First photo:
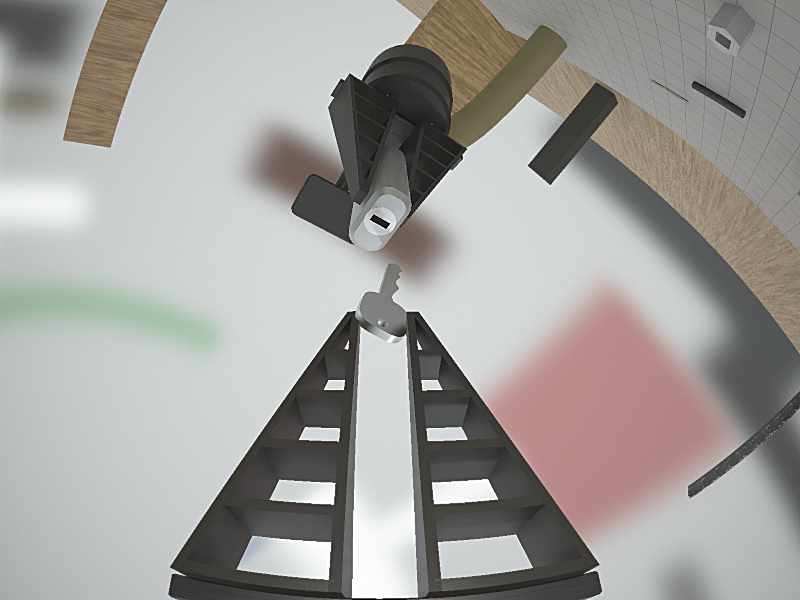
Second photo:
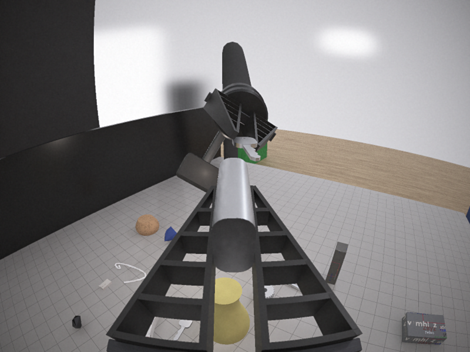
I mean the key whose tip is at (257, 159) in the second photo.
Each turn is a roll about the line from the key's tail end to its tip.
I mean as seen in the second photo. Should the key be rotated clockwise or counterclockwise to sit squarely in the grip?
clockwise
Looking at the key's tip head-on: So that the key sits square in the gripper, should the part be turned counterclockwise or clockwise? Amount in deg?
29° clockwise
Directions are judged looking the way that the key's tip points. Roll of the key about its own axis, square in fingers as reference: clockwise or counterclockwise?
clockwise
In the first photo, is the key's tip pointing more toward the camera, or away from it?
away
